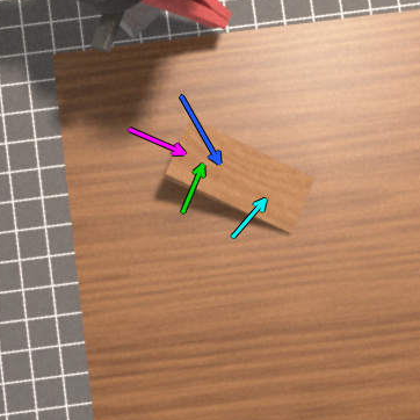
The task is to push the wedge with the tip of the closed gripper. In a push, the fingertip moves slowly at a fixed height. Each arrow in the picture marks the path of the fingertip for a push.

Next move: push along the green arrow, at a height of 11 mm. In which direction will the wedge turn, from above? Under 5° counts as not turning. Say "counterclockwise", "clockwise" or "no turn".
clockwise
